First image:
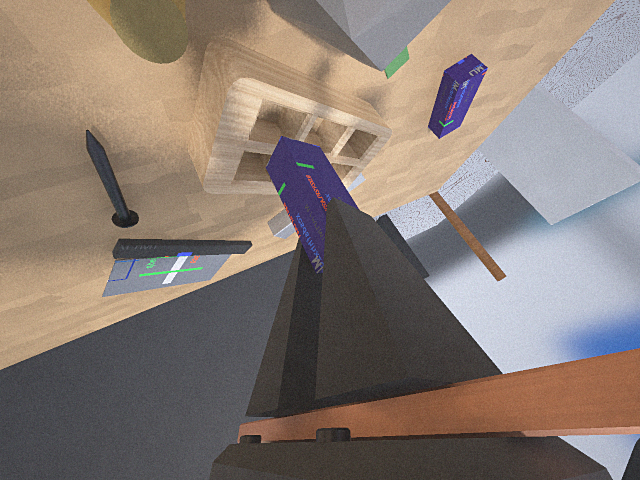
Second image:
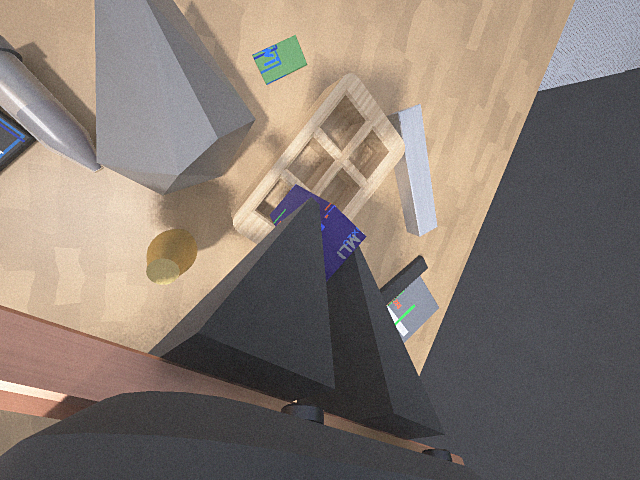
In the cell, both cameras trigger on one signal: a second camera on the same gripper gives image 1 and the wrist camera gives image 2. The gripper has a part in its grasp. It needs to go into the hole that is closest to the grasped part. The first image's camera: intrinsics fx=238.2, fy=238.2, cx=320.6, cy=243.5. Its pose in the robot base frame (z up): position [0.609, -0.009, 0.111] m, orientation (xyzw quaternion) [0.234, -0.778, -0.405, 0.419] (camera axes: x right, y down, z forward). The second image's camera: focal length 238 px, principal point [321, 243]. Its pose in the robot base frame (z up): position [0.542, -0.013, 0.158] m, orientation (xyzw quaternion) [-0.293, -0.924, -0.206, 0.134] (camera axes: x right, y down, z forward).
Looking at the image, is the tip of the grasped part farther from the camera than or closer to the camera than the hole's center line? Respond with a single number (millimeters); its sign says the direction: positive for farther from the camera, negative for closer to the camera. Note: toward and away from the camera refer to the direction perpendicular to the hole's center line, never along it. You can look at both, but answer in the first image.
3.9
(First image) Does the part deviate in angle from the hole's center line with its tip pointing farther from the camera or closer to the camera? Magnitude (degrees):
4 degrees farther
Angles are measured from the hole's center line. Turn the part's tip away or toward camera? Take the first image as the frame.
toward
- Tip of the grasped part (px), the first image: [293, 156]
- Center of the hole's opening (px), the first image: [279, 129]
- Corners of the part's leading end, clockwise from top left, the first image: [281, 135], [319, 146], [302, 173], [265, 167]
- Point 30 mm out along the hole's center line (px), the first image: [309, 178]
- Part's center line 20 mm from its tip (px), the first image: [311, 189]
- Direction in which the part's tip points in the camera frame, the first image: [-0.42, -0.82, 0.38]
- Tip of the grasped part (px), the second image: [294, 209]
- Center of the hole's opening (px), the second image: [281, 204]
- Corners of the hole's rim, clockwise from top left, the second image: [280, 178], [305, 199], [281, 230], [255, 210]
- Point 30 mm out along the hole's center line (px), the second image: [295, 215]
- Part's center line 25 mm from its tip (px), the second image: [306, 222]
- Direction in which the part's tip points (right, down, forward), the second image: [-0.31, -0.34, 0.88]
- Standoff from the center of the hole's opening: 13.3 mm
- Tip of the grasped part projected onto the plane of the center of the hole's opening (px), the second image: [288, 205]
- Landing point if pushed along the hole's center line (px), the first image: [280, 136]
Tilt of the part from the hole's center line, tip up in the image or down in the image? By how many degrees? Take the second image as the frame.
2 degrees up
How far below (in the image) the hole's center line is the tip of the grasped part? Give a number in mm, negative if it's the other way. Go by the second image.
0.6
